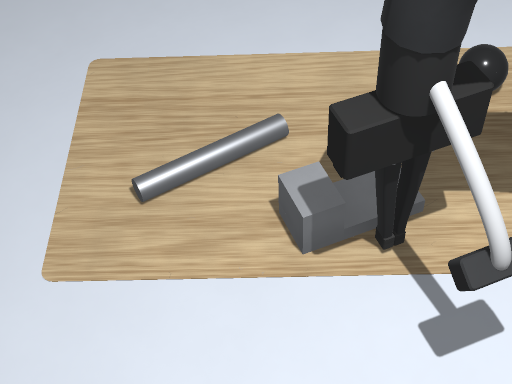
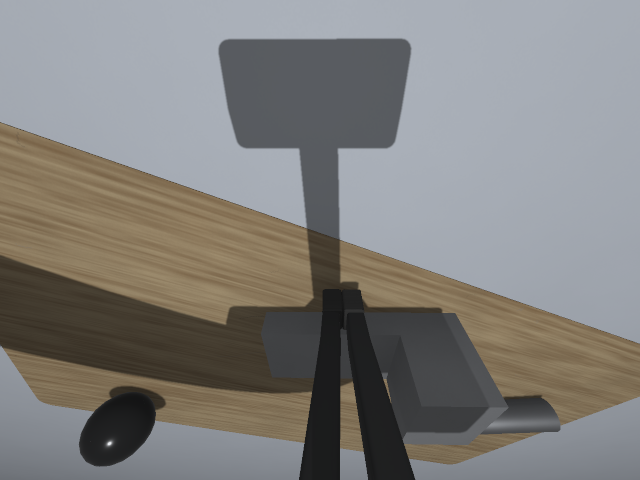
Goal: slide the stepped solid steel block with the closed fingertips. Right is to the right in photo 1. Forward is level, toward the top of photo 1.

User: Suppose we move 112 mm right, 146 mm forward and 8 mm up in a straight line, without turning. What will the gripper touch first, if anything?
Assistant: The stepped solid steel block
